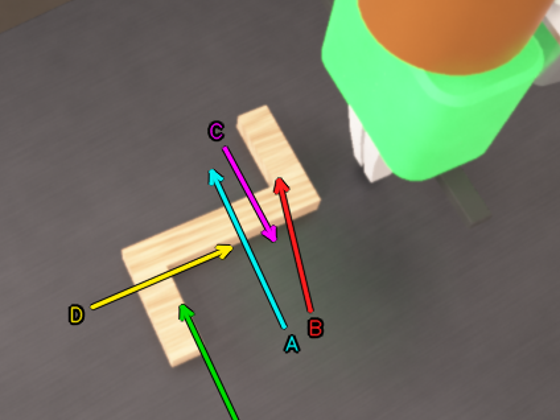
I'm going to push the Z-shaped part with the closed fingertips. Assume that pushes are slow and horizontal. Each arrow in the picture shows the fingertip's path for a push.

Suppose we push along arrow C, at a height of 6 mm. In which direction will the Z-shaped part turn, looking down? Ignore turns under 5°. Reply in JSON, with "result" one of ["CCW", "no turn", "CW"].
{"result": "CW"}
